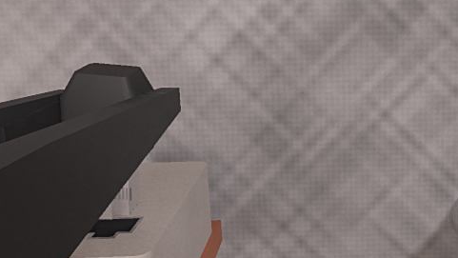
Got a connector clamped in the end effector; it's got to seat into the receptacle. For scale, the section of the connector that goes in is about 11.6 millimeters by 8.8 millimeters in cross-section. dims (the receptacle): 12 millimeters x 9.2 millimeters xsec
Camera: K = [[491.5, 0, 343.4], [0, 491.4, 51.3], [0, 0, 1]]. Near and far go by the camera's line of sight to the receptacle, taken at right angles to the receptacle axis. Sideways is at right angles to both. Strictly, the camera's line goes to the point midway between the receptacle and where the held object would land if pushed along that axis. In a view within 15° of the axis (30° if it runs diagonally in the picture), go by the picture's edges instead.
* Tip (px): x=111, y=207
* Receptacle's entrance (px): x=111, y=225
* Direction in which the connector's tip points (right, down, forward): [-0.09, 0.97, 0.24]
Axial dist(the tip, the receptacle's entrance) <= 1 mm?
No
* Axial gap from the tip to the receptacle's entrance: 5 mm
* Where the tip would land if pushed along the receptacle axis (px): x=113, y=224
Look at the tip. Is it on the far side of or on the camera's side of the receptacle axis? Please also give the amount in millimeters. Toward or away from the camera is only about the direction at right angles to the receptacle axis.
Far side, 1 mm
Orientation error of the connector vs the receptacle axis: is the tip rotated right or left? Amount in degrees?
Left, 4°
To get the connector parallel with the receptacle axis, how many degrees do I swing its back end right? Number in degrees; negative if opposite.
-4
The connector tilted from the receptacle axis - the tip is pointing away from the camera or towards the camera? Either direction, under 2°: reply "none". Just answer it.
Away
